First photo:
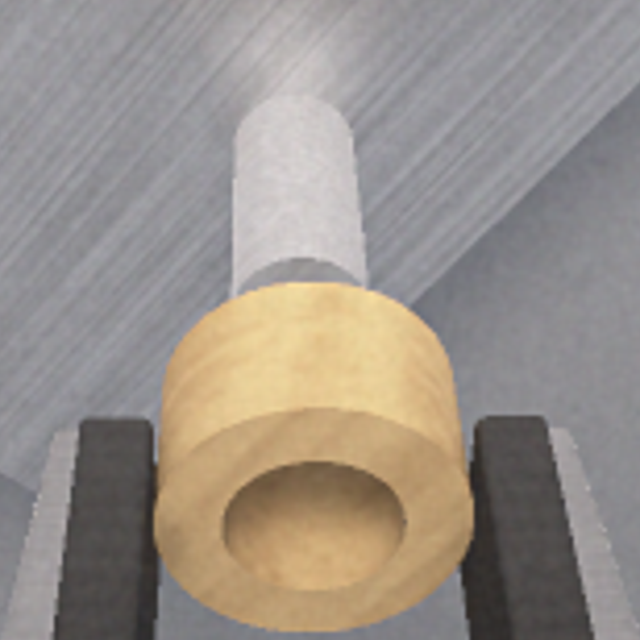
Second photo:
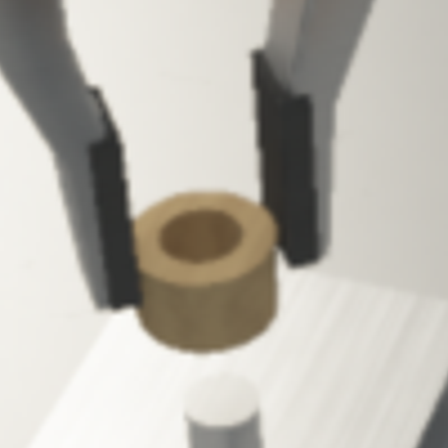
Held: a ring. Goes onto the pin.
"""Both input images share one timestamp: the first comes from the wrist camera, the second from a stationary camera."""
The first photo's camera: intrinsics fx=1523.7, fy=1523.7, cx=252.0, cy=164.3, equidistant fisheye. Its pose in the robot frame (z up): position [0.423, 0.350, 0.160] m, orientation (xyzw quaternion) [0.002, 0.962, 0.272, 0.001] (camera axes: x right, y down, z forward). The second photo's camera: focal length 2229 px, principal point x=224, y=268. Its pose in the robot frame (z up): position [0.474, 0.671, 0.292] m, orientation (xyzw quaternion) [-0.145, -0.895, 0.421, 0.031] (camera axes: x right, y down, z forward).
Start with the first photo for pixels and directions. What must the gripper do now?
Shift the ring 4 mm farther from the camera. Then push it straight on.

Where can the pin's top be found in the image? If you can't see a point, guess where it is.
x=301, y=314

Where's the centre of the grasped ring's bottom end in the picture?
x=308, y=396

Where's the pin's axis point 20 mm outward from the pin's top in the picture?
x=307, y=476

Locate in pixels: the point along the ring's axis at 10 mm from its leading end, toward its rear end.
x=312, y=488

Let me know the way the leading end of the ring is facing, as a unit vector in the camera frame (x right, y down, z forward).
[0.00, -0.52, 0.85]

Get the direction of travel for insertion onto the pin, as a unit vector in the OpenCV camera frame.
[0.00, -0.52, 0.85]

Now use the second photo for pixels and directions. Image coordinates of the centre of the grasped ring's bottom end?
x=207, y=307

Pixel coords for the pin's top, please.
x=221, y=399

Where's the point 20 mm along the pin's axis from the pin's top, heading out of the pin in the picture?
x=212, y=300

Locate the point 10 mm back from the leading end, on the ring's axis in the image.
x=202, y=256

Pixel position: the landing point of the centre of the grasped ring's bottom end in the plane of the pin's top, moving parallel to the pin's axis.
x=214, y=382

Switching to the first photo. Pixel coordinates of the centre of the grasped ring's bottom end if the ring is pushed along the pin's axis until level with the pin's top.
x=302, y=277

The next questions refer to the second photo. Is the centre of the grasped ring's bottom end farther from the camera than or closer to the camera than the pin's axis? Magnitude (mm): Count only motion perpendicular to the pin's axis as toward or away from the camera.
Farther, 4 mm

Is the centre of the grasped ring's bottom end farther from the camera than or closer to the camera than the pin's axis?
Farther
